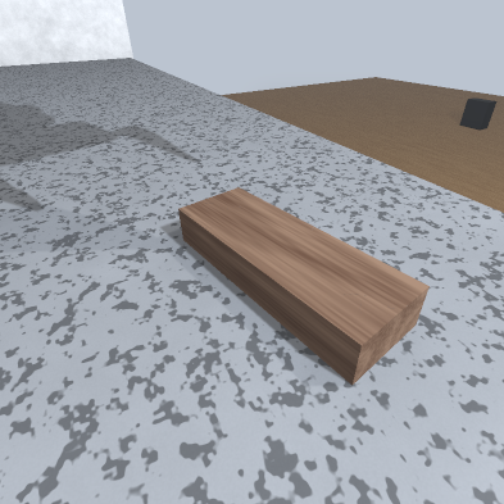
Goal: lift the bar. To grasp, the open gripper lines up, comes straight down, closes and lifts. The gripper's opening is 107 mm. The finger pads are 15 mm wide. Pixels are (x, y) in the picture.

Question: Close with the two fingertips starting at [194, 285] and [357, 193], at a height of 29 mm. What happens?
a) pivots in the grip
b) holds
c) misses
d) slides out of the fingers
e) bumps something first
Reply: c
